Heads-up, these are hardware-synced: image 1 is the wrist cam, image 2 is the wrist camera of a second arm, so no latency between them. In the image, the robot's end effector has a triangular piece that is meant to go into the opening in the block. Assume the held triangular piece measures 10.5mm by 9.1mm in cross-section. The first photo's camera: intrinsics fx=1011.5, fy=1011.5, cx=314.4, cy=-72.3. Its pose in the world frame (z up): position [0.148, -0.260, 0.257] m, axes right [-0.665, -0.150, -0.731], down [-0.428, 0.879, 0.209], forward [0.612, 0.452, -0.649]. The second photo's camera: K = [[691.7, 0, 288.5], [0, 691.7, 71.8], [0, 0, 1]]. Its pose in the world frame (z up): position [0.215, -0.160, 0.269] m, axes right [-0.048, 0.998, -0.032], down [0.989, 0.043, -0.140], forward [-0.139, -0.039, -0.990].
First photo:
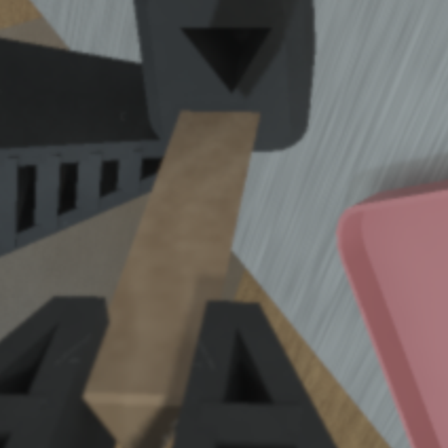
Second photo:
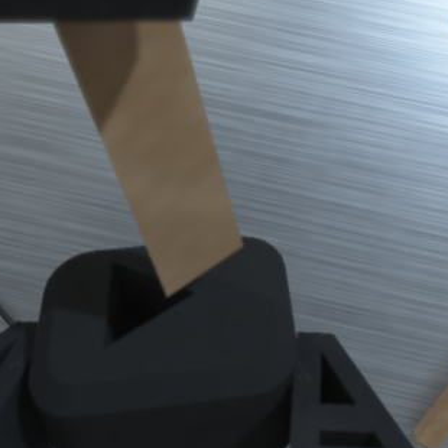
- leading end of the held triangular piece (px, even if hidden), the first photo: (222, 130)
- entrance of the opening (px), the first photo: (227, 50)
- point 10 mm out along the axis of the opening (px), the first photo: (217, 94)
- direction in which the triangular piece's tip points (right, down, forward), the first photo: [0.05, -0.31, 0.95]
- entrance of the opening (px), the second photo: (137, 299)
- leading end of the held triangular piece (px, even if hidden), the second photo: (194, 257)
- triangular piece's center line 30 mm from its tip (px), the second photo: (124, 60)
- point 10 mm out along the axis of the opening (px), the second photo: (127, 248)
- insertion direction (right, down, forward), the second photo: [-0.01, 0.79, 0.61]
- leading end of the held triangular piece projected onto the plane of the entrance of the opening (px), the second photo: (198, 295)
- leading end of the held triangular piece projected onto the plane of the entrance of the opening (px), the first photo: (229, 96)
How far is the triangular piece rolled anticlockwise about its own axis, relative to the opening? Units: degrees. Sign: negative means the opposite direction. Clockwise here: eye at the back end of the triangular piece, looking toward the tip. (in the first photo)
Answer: -1
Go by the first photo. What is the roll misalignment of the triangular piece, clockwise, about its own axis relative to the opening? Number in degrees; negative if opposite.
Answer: +1
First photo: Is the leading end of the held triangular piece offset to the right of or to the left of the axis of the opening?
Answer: right
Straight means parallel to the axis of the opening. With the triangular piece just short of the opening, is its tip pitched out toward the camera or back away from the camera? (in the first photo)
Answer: Back away from the camera
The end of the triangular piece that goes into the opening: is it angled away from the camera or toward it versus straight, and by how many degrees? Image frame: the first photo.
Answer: Away from the camera, 8°
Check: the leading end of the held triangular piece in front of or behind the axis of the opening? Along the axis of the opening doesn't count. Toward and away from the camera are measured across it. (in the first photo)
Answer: behind
